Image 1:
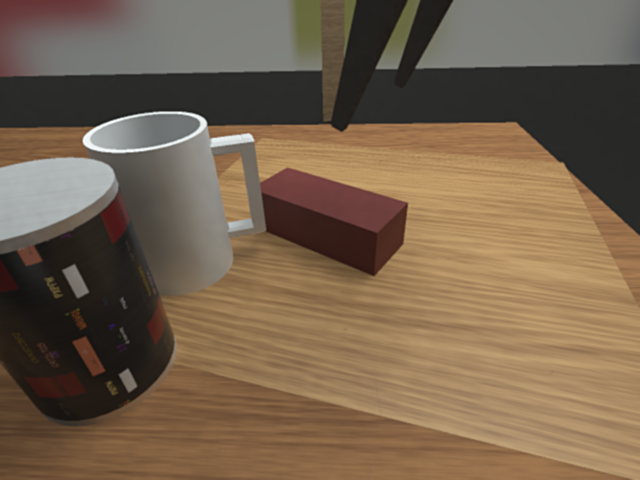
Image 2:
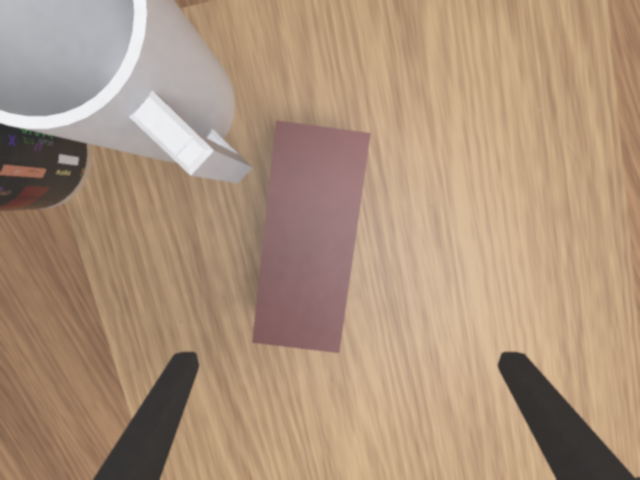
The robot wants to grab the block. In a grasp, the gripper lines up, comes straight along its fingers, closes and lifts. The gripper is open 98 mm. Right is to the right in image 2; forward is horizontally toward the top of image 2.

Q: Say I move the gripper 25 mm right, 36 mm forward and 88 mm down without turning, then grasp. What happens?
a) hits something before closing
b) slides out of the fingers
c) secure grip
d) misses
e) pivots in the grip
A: a
